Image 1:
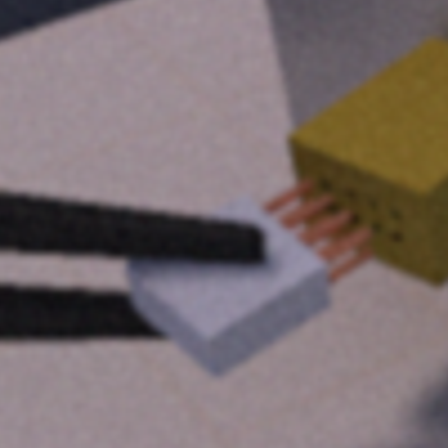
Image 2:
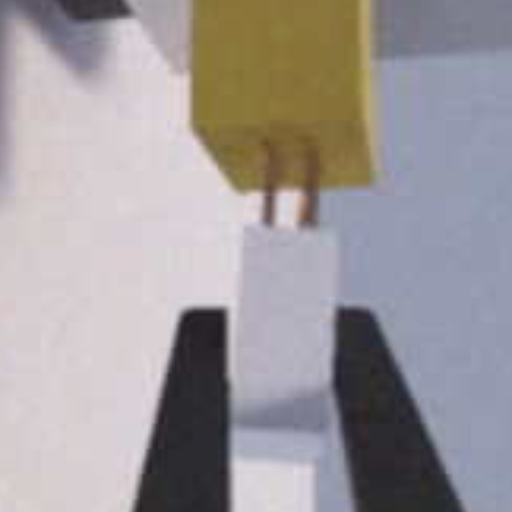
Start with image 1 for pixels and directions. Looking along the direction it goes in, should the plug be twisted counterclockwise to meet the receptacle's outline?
Yes.
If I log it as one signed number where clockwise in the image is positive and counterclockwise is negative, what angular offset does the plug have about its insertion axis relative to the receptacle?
11°
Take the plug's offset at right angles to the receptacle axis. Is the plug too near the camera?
No
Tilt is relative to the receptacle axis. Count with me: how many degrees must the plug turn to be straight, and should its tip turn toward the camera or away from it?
9 degrees, away from the camera.
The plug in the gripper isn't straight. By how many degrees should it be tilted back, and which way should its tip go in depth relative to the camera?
9°, tip away from the camera
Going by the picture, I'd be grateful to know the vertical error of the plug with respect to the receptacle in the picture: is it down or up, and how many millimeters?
Up, 2 mm
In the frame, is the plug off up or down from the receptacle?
up
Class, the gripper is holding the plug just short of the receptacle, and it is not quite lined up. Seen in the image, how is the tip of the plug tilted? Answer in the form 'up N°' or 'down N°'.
down 5°
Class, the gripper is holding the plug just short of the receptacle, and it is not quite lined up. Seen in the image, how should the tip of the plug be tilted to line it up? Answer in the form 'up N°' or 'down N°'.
up 5°
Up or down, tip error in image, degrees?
Down 5°
